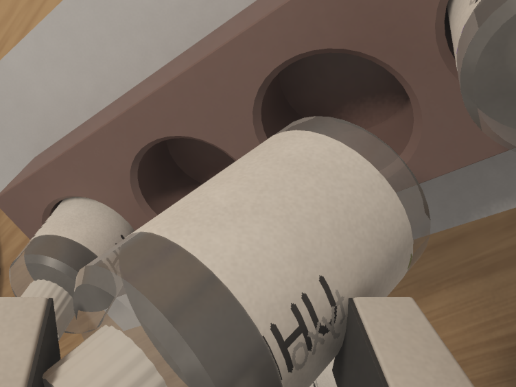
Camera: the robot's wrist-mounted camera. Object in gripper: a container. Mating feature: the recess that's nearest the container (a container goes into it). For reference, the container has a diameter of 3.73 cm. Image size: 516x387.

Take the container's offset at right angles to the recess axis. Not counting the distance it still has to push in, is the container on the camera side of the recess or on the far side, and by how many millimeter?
On the camera side, 5 mm.
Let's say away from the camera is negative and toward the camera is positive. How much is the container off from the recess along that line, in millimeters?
+5 mm
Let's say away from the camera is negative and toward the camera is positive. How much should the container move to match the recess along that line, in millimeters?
-5 mm
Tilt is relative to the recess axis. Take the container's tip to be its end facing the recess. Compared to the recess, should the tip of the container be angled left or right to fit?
Left.
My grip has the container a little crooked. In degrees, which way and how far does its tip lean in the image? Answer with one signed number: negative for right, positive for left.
-26°
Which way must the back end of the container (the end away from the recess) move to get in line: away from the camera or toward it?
Toward it
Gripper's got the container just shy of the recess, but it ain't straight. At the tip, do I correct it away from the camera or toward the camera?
Away
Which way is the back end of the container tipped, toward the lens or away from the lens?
Away from the lens
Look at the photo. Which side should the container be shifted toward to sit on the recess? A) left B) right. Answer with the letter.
A
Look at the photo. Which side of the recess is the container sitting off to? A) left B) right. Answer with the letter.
B
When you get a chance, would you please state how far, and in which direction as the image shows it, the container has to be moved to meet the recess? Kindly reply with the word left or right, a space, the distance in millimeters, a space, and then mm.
left 6 mm
